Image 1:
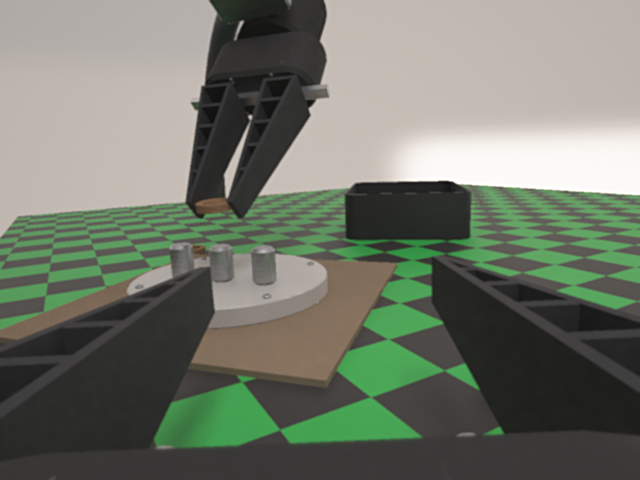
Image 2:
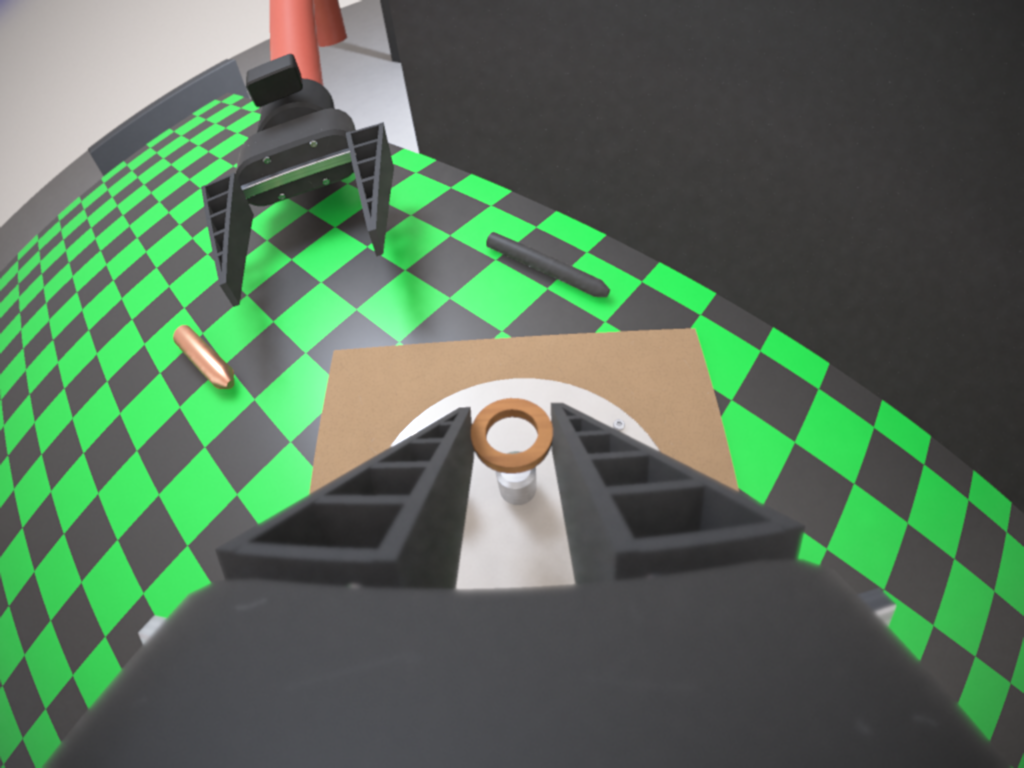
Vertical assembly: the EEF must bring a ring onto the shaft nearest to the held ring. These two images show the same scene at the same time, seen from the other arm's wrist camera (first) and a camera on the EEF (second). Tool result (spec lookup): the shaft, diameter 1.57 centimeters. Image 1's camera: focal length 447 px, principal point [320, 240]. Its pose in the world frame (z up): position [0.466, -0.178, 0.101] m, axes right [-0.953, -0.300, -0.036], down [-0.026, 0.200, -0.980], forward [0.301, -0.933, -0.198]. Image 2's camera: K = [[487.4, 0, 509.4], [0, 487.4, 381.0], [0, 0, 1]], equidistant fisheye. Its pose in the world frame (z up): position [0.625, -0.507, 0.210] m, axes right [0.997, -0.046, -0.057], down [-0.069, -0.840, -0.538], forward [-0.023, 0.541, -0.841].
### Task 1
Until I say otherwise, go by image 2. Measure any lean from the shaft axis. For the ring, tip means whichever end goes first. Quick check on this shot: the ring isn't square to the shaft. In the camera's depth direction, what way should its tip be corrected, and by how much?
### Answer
Away from the camera, 5°
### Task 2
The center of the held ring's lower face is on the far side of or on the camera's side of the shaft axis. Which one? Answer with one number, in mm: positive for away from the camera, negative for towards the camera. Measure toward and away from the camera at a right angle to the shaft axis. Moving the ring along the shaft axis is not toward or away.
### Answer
0.1
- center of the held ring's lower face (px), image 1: [217, 209]
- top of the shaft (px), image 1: [220, 245]
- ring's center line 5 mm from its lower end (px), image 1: [216, 201]
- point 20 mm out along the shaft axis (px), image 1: [217, 216]
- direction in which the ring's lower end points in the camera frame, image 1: [0.08, 0.96, 0.28]
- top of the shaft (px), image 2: [515, 467]
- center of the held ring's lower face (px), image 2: [512, 439]
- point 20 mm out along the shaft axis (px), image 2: [512, 445]
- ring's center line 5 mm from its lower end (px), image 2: [511, 431]
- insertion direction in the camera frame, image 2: [0.06, 0.54, 0.84]
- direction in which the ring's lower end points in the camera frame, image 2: [0.04, 0.61, 0.79]
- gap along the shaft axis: 24.7 mm
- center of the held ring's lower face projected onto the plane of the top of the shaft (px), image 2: [515, 467]
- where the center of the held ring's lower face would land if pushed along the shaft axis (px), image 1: [220, 245]
